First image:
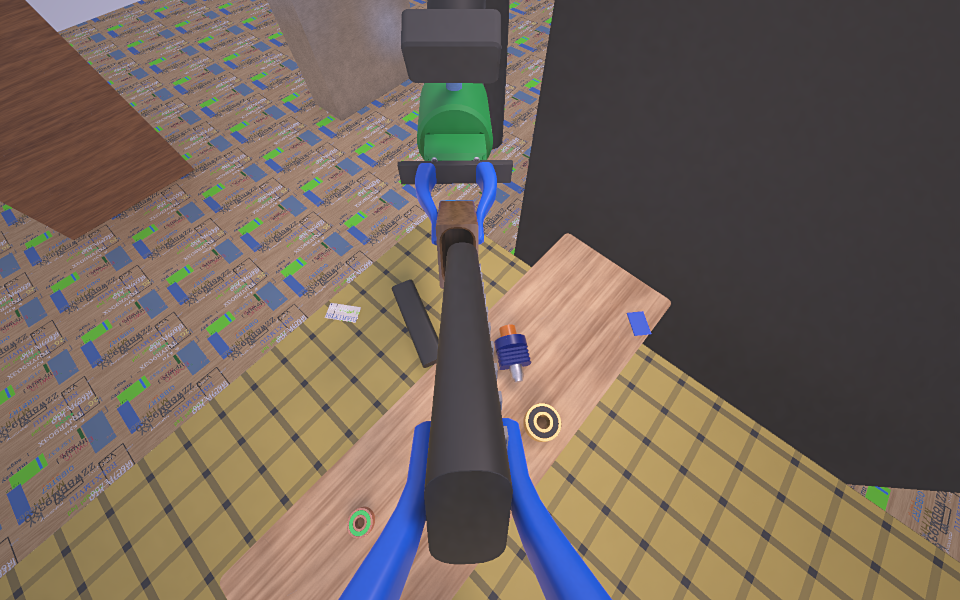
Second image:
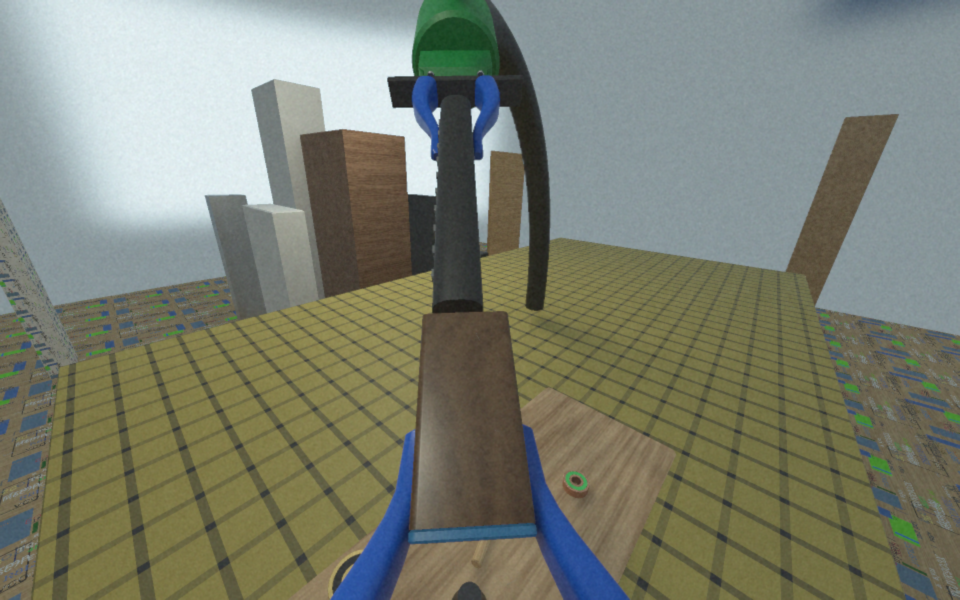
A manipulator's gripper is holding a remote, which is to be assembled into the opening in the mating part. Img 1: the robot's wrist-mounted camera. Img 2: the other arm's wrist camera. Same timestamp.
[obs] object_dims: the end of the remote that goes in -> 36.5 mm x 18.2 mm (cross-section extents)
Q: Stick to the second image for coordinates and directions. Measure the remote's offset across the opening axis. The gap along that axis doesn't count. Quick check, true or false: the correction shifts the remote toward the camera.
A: True
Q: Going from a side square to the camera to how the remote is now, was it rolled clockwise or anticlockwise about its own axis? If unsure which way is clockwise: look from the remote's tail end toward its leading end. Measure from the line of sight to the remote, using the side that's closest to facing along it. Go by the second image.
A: Clockwise
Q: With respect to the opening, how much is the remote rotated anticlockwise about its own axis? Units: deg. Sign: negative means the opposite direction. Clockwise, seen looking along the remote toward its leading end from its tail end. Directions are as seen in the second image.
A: -2
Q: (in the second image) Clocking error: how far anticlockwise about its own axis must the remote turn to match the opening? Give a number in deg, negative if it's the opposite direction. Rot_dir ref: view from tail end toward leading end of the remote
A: +2
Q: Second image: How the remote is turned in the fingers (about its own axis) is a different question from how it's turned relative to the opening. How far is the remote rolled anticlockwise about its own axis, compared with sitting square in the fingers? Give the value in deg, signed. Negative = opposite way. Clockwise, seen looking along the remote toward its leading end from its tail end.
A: -2
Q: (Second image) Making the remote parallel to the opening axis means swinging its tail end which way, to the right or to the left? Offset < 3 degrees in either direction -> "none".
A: none
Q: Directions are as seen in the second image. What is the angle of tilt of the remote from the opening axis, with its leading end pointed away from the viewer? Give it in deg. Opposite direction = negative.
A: +4
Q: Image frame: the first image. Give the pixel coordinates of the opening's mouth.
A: (458,258)
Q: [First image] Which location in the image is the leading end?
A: (462,271)
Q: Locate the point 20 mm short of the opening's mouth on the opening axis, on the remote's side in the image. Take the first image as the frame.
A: (458,273)
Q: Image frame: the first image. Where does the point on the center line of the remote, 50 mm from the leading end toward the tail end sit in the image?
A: (463,314)
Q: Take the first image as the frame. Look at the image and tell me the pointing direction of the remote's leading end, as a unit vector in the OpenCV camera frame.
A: [-0.04, -0.47, 0.88]
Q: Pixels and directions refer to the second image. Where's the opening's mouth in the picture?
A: (466,348)
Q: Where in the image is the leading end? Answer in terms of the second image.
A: (459,325)
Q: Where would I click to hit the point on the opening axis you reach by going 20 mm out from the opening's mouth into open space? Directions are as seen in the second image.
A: (464,302)
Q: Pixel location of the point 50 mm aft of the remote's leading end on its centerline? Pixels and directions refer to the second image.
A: (458,230)
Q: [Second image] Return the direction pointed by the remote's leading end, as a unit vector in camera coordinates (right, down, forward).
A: [0.04, 0.84, -0.55]
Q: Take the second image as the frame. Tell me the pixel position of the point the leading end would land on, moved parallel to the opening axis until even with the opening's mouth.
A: (460,353)
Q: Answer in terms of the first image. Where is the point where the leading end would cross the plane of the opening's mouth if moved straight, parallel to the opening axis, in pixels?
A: (462,263)
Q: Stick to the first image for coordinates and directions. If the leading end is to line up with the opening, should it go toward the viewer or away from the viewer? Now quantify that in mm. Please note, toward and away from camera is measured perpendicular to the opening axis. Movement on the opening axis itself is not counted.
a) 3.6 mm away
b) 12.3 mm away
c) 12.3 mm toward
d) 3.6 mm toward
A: d
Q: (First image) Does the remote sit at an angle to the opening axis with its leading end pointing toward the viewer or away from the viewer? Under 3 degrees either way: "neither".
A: Away
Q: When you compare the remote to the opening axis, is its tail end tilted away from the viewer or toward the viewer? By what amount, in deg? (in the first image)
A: Toward, 4 degrees
